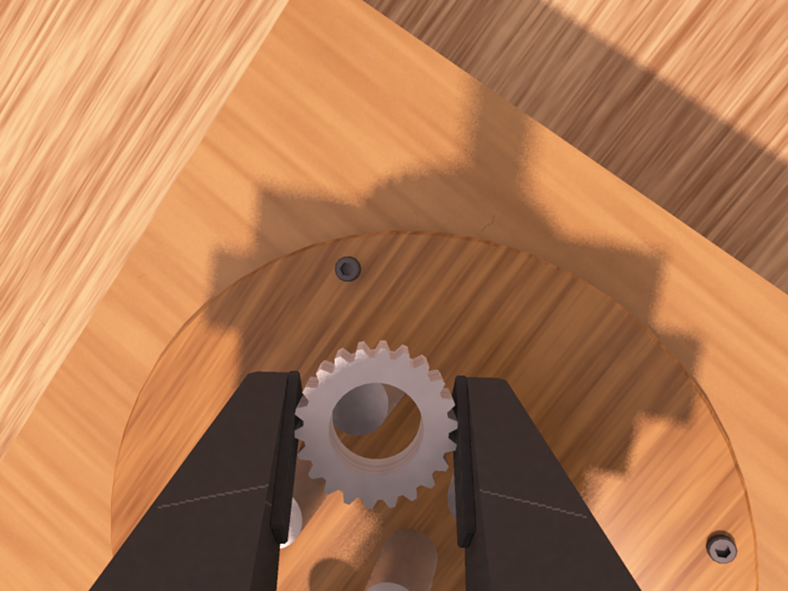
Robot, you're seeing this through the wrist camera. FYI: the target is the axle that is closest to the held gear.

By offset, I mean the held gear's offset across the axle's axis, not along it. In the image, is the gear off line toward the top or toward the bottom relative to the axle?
Toward the top
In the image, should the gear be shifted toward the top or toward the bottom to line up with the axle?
Toward the bottom
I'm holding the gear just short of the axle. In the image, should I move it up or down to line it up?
down
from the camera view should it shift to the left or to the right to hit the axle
to the left
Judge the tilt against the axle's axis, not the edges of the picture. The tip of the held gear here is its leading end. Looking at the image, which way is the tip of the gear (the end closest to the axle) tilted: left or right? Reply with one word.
left
